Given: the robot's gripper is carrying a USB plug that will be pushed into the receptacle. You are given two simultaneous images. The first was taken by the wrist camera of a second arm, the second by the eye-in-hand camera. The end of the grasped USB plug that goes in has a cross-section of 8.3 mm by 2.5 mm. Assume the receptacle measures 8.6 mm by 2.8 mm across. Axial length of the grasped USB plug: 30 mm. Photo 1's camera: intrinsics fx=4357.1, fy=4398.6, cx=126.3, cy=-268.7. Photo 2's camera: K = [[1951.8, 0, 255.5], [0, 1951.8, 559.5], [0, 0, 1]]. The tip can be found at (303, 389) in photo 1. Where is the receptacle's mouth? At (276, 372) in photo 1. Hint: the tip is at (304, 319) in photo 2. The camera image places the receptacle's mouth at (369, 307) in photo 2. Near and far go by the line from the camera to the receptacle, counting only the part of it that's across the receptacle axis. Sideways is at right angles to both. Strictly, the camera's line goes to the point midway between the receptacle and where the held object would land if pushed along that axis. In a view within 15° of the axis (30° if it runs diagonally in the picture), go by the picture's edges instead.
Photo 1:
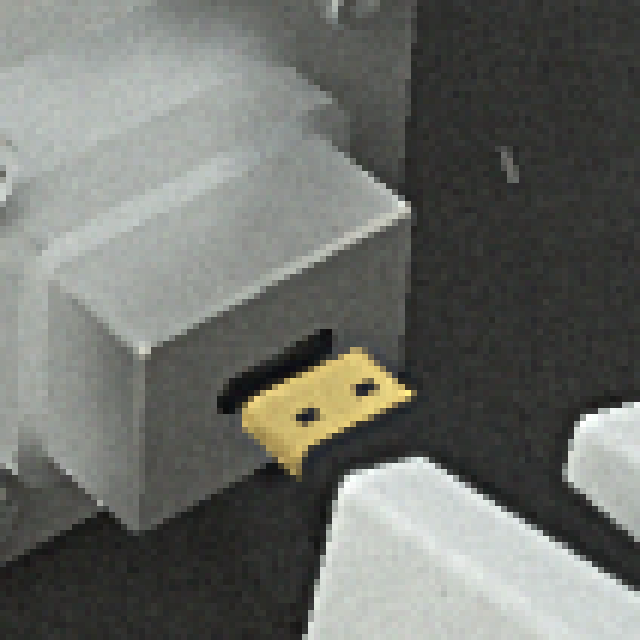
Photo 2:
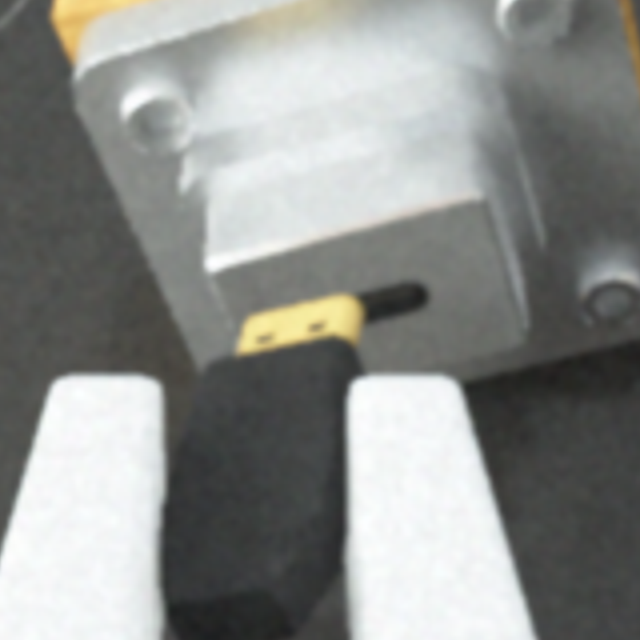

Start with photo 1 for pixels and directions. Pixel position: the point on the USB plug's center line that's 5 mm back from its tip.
(356, 437)
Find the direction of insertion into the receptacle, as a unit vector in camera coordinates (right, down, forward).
[-0.62, -0.45, 0.64]
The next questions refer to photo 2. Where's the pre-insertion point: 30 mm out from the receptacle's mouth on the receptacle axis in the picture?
(383, 622)
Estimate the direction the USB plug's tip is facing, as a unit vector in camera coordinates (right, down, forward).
[0.16, -0.65, 0.74]
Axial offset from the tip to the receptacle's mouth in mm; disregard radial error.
5.8 mm
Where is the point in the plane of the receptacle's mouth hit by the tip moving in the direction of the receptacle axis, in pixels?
(304, 267)
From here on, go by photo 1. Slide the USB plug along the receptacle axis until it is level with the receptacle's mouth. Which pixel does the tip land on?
(234, 331)
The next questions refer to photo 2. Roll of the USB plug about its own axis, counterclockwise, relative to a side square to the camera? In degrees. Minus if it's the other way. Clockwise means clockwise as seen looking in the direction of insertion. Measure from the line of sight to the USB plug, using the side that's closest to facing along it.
32
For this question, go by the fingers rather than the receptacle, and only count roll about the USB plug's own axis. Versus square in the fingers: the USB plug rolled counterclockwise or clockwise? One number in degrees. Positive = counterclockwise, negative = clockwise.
21
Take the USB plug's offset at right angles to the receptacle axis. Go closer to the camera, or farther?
Farther.
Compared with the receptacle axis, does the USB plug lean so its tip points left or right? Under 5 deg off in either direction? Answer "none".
right
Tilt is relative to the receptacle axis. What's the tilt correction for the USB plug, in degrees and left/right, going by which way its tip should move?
8° left
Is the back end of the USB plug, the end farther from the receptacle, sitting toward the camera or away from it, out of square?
Toward the camera
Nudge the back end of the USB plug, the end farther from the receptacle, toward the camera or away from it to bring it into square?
Away from it
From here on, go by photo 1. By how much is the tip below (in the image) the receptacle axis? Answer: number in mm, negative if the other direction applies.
-0.2
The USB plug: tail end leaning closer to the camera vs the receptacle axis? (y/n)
yes
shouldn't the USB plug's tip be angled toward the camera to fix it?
yes
